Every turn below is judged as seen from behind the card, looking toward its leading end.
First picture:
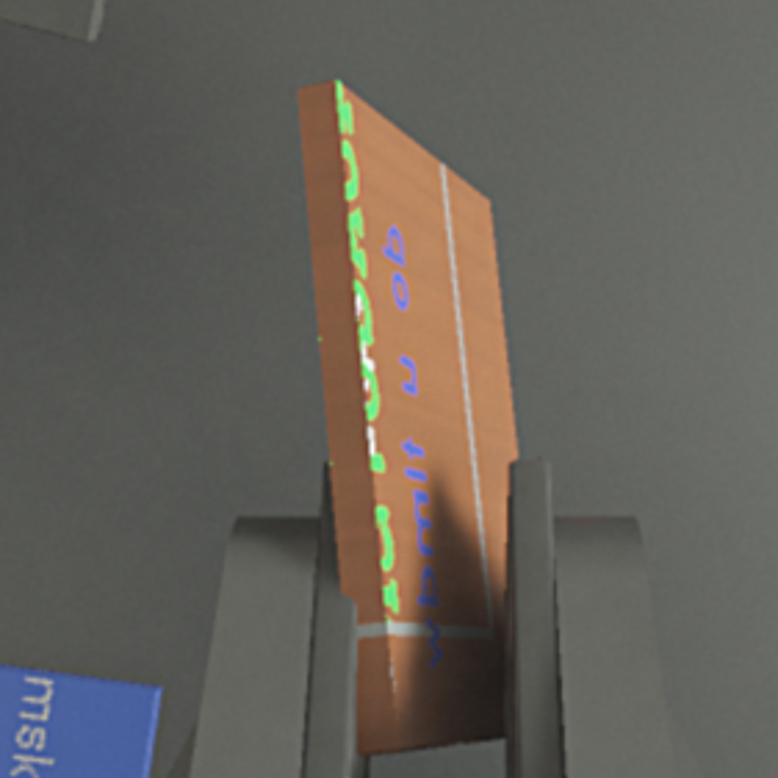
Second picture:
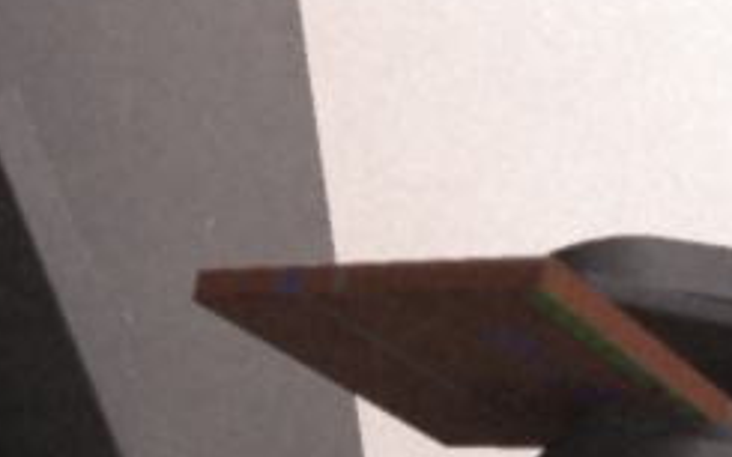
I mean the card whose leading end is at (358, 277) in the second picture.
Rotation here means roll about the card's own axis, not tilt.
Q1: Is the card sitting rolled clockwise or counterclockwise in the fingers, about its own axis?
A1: Counterclockwise
